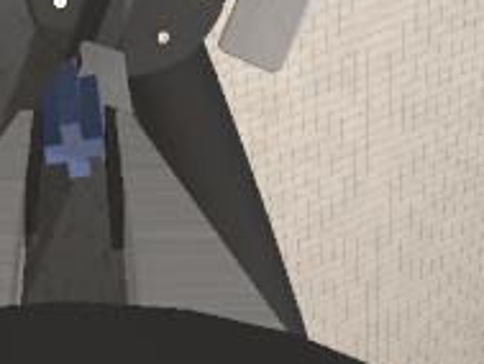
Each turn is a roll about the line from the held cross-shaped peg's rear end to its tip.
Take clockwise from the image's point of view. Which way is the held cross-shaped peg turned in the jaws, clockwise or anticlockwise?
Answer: anticlockwise
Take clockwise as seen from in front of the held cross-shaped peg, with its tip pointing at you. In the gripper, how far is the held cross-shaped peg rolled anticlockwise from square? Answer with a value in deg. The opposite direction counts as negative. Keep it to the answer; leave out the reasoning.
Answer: -11
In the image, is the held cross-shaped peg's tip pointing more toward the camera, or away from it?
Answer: away
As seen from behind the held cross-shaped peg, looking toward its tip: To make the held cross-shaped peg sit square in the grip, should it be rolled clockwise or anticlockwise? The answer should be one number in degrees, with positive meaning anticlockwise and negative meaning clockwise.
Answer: -11
